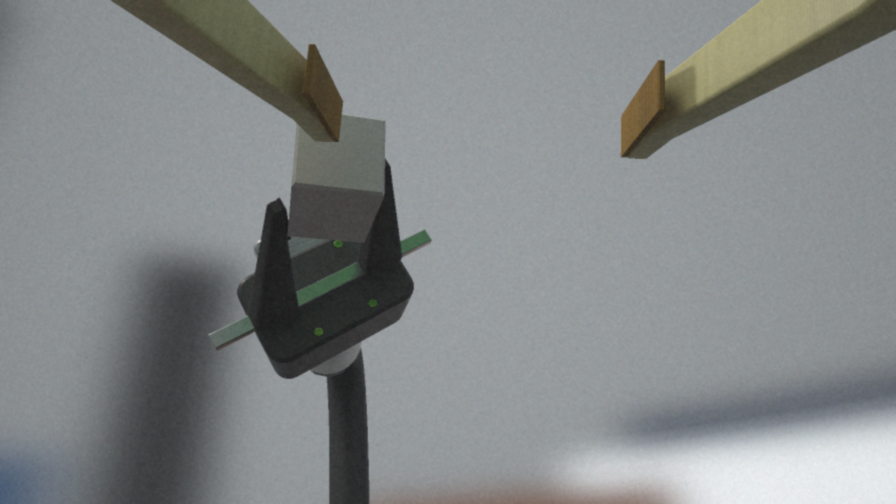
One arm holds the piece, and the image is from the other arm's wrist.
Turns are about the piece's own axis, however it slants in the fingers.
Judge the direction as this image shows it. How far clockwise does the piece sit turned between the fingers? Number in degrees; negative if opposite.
31
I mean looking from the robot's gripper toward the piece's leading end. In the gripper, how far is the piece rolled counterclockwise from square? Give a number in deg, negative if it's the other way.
31
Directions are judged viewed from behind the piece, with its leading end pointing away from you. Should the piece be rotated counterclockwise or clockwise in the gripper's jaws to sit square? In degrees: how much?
31 degrees clockwise
